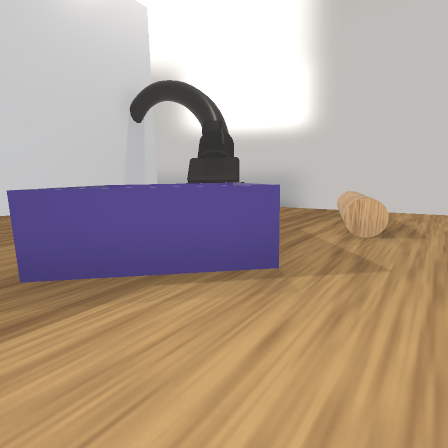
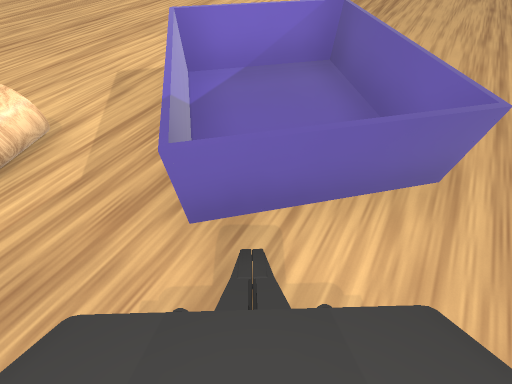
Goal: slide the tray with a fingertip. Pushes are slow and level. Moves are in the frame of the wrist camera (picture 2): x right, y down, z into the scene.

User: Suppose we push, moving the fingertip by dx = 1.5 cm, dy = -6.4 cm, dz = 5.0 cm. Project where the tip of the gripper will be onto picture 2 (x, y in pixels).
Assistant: [273, 154]

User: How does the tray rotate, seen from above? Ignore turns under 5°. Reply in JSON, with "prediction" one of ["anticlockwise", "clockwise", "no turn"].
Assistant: {"prediction": "no turn"}

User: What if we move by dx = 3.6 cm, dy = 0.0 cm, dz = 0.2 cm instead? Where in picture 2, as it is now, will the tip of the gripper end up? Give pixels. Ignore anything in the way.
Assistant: [320, 264]

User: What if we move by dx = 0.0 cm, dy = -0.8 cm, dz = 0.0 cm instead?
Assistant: [252, 249]

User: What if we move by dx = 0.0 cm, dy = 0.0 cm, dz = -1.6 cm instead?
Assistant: [251, 277]
